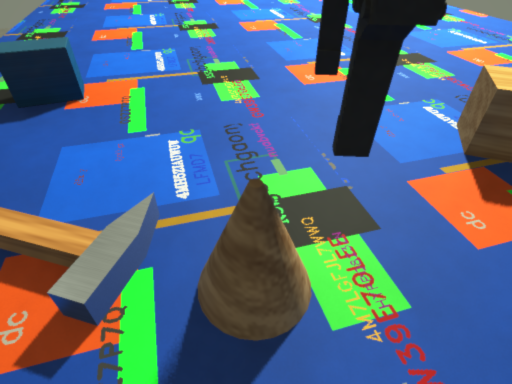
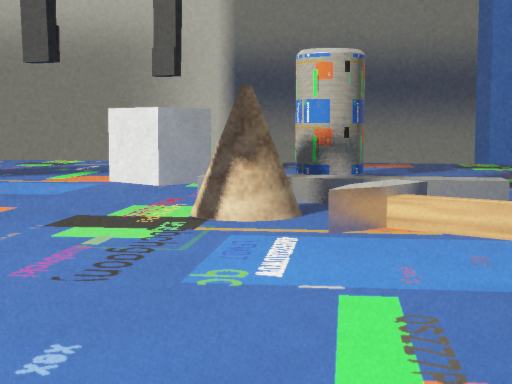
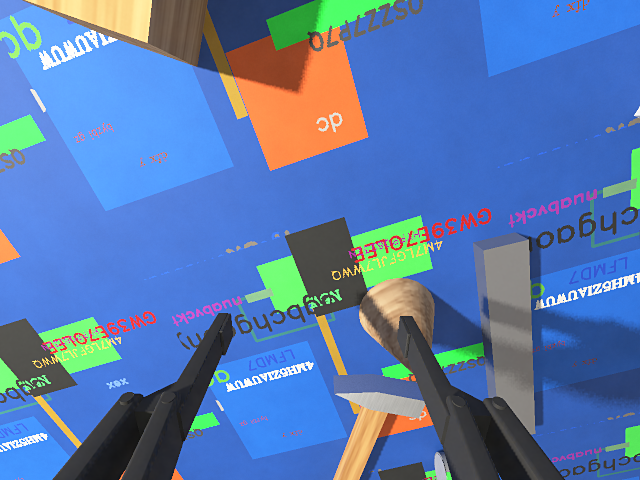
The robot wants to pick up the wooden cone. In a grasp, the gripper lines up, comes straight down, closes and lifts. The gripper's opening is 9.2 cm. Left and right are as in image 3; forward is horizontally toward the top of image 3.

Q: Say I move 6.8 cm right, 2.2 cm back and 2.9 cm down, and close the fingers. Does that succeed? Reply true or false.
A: false

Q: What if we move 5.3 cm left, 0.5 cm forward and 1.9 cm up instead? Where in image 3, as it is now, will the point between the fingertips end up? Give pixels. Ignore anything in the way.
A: [207, 342]

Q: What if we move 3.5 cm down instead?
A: [316, 294]
